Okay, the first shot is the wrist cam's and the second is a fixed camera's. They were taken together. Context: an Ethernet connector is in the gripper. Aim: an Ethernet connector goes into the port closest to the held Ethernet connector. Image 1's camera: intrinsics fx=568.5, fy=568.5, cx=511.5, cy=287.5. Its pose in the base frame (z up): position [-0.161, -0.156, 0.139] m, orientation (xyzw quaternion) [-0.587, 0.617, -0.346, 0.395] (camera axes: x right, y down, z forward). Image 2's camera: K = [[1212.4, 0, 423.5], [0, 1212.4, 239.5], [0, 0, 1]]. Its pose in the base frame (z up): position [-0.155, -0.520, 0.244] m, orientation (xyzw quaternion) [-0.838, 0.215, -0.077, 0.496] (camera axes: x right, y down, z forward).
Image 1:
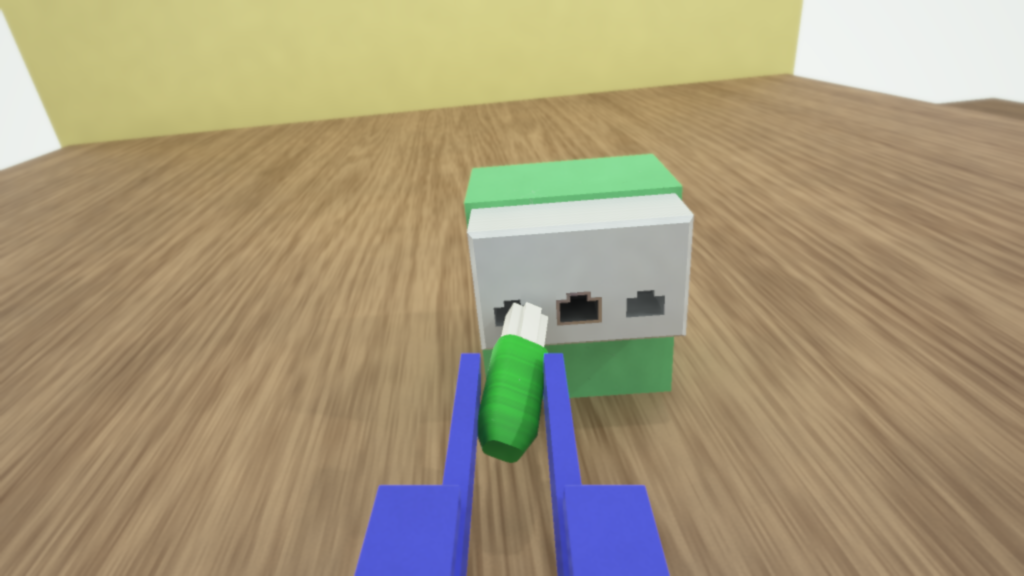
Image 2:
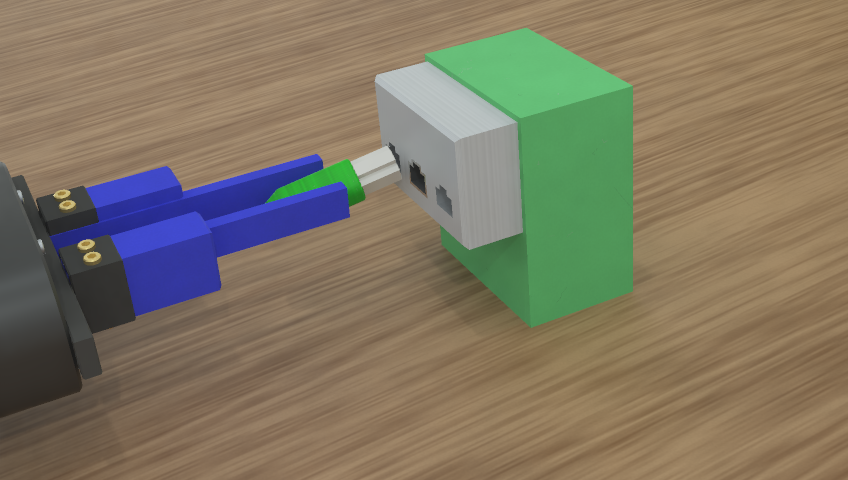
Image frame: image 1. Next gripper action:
Swing the Ethernet connector's rear end 9 degrees right and 14 degrees to the near side, pivoting on its leading end. Twist it 28 degrees counterclockwise, as seen from its rear end. Move the Ethernet connector 4.2 mm left and 0.6 mm to the far side. Then push it straight in.
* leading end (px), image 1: [526, 315]
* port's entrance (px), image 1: [513, 316]
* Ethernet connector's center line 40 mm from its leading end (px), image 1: [507, 422]
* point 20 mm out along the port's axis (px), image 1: [513, 351]
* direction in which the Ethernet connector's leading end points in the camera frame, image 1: [0.14, -0.65, 0.75]
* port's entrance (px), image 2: [393, 157]
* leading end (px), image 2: [395, 162]
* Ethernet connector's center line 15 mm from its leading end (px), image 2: [357, 178]
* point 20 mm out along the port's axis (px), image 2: [343, 172]
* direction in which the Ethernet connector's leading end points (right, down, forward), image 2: [0.91, -0.41, 0.08]
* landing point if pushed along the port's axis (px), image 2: [398, 161]
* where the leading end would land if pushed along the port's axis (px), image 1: [526, 314]

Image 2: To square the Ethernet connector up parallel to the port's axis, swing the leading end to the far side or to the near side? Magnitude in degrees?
far side, 15 degrees

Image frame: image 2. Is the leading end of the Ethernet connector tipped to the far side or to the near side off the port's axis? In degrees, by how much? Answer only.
near side, 15 degrees
